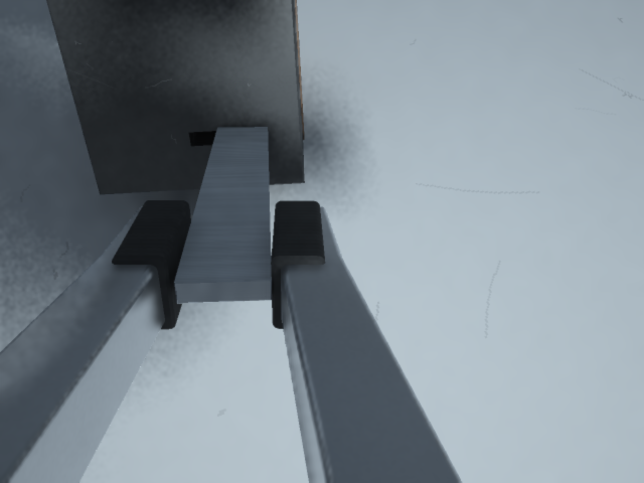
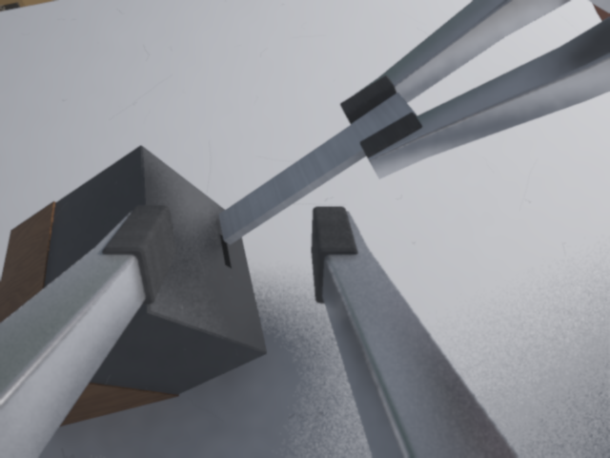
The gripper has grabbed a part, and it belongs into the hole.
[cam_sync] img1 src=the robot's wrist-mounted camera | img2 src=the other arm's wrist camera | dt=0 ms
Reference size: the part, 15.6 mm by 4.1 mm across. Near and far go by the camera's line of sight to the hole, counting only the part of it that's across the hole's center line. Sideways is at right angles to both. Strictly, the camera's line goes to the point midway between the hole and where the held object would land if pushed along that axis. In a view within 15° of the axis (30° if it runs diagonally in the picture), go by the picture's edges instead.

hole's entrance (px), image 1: (214,137)
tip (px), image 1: (243,133)
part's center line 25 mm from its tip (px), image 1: (239,159)
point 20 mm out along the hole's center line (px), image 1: (205,161)
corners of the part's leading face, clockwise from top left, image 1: (217,127), (267,126), (268,139), (218,139)
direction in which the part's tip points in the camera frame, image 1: [-0.08, -0.46, 0.89]
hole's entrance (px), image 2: (225,251)
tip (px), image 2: (224,229)
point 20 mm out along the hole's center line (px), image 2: (265,229)
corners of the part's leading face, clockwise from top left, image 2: (218,214), (224,218), (229,245), (223,240)
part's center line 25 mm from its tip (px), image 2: (270,198)
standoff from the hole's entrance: 0.22 cm
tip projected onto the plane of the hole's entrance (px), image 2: (219,231)
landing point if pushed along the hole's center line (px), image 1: (243,131)

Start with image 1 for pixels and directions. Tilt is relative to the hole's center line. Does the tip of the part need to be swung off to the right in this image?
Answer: Yes.

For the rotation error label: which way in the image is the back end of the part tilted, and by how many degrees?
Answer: Right, 2°

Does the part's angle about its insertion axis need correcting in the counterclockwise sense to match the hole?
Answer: Yes.

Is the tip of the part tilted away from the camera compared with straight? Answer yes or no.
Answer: yes

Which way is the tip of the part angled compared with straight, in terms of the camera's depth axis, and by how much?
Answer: Away from the camera, 3°

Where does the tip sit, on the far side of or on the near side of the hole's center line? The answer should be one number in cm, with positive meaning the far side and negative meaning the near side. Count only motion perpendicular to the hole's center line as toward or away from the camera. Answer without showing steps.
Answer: -0.55

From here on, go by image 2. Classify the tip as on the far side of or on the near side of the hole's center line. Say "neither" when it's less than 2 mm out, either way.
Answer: far side

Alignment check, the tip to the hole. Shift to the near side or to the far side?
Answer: near side
